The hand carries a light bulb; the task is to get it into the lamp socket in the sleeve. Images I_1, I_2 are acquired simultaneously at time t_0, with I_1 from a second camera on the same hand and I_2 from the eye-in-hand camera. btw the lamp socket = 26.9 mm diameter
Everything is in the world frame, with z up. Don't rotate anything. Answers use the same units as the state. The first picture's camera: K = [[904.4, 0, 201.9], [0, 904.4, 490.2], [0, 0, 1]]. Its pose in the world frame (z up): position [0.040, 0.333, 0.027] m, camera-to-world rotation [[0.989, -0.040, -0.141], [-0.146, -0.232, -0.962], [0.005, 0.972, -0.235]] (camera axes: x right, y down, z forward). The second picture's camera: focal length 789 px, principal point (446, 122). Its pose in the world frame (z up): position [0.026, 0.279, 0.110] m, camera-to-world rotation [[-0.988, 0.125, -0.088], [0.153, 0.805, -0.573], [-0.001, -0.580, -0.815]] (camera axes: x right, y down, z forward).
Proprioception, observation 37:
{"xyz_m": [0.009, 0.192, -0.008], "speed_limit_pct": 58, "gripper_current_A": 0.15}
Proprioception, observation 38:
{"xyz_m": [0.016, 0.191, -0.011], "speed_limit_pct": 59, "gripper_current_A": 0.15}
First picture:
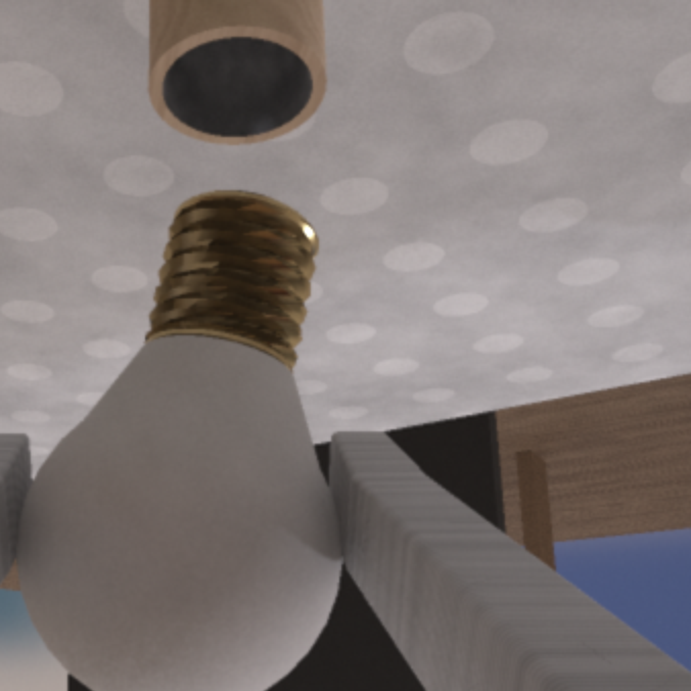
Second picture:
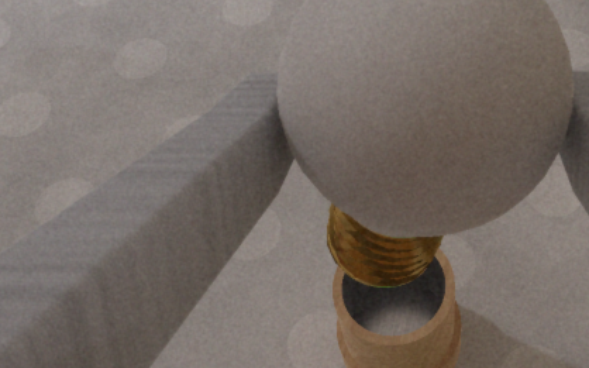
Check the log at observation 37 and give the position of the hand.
[0.009, 0.192, -0.008]
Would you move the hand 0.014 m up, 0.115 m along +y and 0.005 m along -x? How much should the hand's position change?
[-0.005, 0.115, 0.014]
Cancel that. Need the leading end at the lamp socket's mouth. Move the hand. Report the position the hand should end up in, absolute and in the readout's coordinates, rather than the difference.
[0.015, 0.191, -0.039]
